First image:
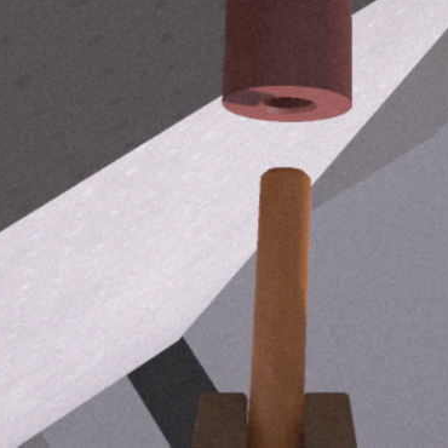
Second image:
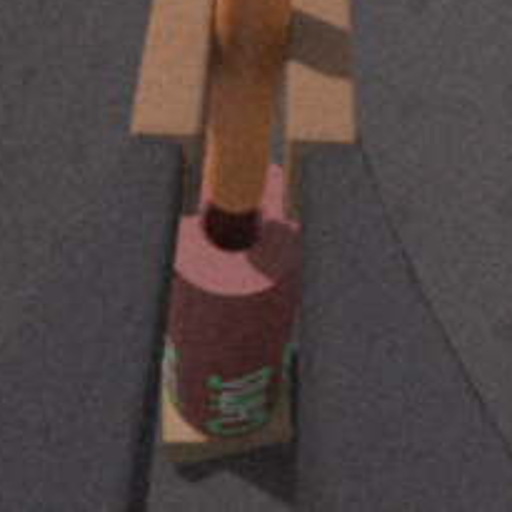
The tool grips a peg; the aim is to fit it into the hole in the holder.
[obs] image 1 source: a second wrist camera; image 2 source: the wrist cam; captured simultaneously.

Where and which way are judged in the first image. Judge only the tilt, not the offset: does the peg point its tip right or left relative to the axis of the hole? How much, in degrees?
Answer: 1° right

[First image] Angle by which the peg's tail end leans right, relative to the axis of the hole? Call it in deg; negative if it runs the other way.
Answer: -1

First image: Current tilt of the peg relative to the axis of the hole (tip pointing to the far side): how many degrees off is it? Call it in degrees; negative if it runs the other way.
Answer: 1

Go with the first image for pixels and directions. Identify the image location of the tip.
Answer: (285, 170)

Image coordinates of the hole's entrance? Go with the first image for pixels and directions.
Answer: (287, 105)

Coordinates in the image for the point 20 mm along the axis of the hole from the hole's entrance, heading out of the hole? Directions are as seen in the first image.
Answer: (284, 246)

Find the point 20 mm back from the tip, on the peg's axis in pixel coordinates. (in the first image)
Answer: (280, 318)

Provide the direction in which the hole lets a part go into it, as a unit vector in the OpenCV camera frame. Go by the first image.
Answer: [0.02, -0.97, 0.26]

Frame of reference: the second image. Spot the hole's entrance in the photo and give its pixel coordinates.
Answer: (233, 221)

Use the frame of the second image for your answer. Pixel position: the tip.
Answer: (235, 188)

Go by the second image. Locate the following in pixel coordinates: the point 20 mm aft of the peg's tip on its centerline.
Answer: (242, 113)

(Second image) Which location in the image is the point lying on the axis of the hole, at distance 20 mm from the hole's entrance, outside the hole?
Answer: (237, 150)

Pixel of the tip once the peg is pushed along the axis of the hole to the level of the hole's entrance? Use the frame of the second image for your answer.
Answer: (233, 220)

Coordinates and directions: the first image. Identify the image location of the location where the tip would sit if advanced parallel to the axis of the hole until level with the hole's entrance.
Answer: (287, 106)
